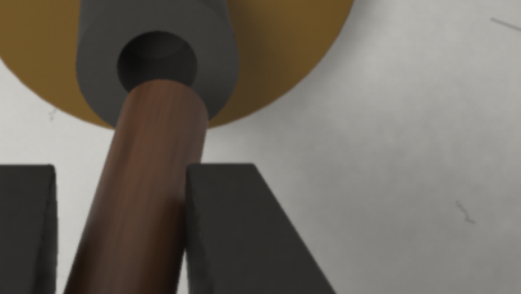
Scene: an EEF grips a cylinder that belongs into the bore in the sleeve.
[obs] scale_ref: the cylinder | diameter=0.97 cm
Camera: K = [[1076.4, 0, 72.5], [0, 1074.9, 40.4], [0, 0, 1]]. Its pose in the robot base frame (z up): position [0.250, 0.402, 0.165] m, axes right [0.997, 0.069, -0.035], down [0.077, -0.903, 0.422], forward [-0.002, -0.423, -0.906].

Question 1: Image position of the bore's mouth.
(157, 67)

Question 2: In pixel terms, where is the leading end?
(165, 113)

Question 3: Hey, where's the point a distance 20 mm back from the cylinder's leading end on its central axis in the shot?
(138, 221)

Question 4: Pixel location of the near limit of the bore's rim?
(153, 31)

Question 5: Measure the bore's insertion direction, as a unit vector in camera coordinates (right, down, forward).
[0.03, -0.42, 0.91]

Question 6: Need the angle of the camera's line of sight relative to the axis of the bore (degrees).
26 degrees

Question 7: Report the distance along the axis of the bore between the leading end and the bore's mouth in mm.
12.4 mm

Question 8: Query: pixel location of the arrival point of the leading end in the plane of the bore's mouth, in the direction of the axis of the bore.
(161, 64)

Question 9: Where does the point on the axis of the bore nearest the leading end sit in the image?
(161, 116)

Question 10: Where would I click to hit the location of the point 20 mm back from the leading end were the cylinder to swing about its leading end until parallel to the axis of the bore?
(174, 213)

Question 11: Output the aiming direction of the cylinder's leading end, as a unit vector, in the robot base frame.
[0.17, 0.07, -0.98]

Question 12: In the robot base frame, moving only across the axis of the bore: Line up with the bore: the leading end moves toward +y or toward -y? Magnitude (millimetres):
-y, 0.5 mm

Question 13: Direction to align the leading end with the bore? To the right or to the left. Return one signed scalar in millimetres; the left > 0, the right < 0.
+0.6

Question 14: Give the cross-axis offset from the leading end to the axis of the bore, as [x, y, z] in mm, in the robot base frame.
[-0.5, -0.5, 0.0]

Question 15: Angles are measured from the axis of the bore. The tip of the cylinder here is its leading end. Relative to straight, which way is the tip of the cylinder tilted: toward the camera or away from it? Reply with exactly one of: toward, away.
toward

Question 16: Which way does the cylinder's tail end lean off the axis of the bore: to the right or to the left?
Left

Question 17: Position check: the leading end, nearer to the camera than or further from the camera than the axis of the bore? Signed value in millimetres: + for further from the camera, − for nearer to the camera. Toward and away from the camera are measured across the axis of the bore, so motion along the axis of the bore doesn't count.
-0.4

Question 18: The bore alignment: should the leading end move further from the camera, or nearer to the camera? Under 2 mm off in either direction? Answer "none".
none
